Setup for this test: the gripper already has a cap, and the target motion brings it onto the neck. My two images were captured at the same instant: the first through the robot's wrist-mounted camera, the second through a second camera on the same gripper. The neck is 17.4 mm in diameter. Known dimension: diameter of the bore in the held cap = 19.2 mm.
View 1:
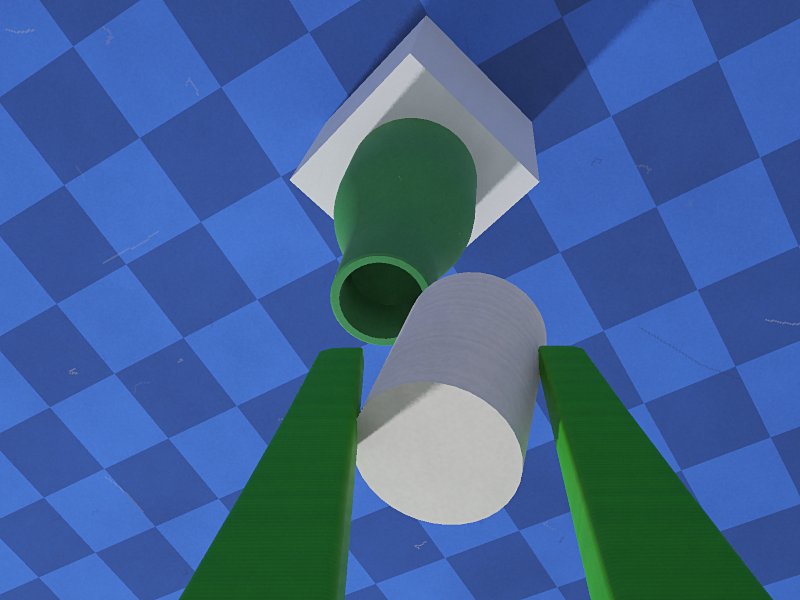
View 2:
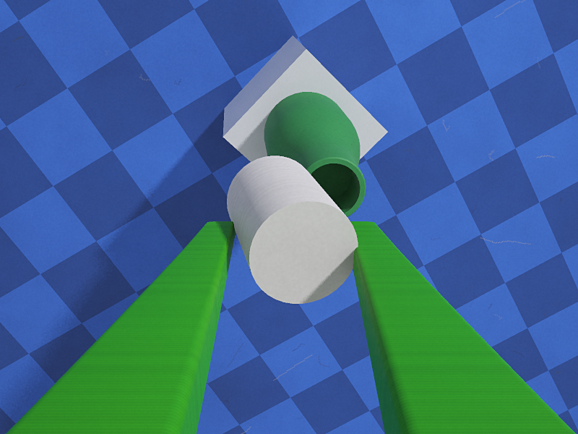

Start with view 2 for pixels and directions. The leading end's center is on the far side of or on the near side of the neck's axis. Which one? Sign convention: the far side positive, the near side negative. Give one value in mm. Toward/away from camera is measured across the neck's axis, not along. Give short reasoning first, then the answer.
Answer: View 2: leading end at (271,199), neck at (332,190)
View 1: leading end at (476,334), neck at (381,301)
Let g be the gap along the axis, d the offset away from view 2's camera, and s the offset to the right in view 2
s ≈ -14.8 mm
In view 2 it looks -4.2 mm out along the axis: 0.36 g + 0.93 d + 0.12 s = -4.2
In view 1 it looks 1.3 mm out along the axis: 0.48 g - 0.75 d + 0.46 s = 1.3
Solving: g = 8.0 mm, d = -5.7 mm
=> -5.7
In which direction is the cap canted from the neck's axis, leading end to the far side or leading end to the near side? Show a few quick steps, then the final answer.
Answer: If it were straight, the cap would be seen about 20° from end-on
It's seen about 23° from end-on
Its back end leans 23 - 20 = 3° to the far side, so its leading end points to the near side
=> near side
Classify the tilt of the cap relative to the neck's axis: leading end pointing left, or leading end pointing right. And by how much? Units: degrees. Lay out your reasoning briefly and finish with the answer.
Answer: Leading end at (271,199)
30 mm back along its center line: (302,251)
If it were straight, that would be at (281,251)
The difference has a component of 20.5 px right
At about 5.14 px/mm, that's 20.5 / 5.14 = 4.0 mm
Its back end leans asin(4.0 / 30) = 8° that way, so its leading end points left
=> left, 8 degrees
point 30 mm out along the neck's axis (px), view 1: (355,404)
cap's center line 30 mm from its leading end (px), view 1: (437,449)
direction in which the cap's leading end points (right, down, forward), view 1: [0.24, -0.44, 0.86]
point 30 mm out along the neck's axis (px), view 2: (354,237)
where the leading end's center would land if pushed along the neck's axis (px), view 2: (269,188)
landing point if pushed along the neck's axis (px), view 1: (477,309)
